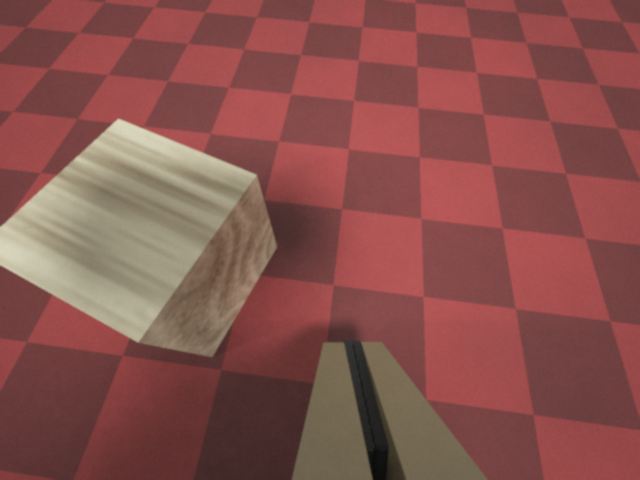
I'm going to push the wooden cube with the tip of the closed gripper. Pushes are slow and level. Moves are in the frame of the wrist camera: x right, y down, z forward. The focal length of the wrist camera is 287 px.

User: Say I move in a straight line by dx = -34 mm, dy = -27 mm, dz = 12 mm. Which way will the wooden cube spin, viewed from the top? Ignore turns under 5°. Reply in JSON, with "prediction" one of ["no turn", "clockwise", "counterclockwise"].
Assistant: {"prediction": "counterclockwise"}
